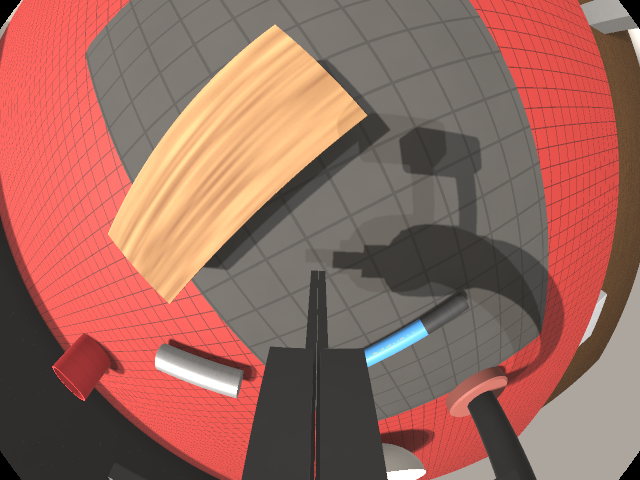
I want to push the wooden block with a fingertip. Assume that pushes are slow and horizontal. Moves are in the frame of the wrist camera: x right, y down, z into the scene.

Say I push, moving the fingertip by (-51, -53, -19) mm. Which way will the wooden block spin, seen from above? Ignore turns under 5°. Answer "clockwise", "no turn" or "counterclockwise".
no turn
